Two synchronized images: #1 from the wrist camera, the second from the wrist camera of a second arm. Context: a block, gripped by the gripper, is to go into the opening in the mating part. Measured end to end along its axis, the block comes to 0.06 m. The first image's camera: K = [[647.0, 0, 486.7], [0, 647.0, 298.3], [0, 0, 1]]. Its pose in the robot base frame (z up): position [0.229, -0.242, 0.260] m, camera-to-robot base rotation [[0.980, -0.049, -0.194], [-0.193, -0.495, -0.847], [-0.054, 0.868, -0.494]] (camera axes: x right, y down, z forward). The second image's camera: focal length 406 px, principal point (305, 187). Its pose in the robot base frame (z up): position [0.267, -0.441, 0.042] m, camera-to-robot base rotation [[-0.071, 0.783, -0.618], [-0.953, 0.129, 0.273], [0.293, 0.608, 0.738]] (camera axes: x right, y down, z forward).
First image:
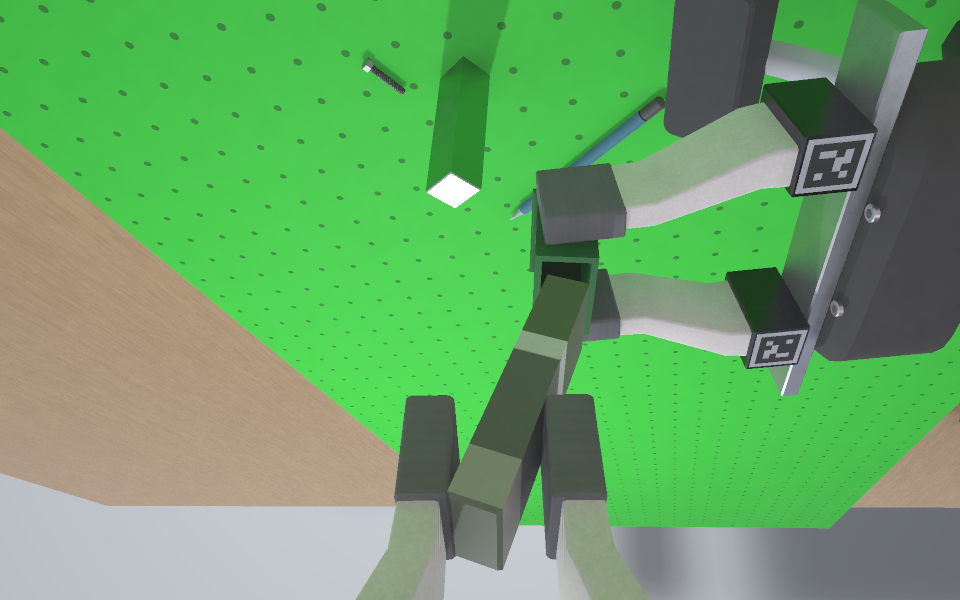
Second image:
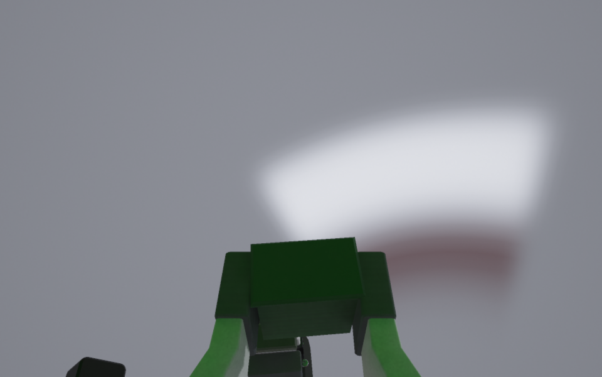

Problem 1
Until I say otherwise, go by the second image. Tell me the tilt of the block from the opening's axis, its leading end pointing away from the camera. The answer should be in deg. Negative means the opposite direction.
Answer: -16
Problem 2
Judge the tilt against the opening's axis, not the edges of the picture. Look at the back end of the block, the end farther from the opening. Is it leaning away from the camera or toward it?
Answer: Away
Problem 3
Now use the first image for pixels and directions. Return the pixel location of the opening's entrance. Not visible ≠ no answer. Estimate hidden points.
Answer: (563, 297)
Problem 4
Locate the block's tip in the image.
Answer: (566, 311)
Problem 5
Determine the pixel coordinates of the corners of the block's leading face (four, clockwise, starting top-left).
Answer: (551, 275), (586, 283), (579, 344), (547, 336)
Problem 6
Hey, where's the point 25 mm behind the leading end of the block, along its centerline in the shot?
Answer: (535, 388)
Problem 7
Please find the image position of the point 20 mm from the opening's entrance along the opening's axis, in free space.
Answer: (564, 350)
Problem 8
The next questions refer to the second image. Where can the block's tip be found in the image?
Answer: (267, 335)
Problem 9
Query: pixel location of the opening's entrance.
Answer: (304, 312)
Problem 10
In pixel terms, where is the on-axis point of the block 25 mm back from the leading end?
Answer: (270, 340)
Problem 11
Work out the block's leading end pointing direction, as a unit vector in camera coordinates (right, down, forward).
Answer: [0.03, -0.41, -0.91]
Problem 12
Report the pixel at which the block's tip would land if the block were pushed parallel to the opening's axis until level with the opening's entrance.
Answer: (264, 314)
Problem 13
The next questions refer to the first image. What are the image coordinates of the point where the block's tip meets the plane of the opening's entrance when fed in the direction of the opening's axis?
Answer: (565, 258)
